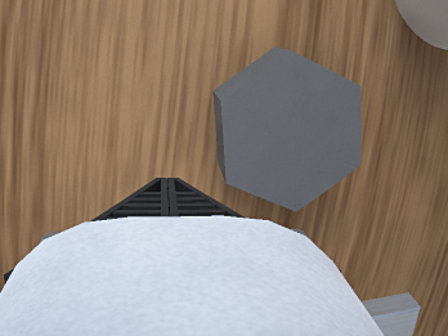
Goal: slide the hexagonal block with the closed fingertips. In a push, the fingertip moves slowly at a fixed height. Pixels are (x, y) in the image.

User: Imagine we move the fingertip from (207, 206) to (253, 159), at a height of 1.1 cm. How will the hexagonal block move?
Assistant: It slides along with almost no turn.
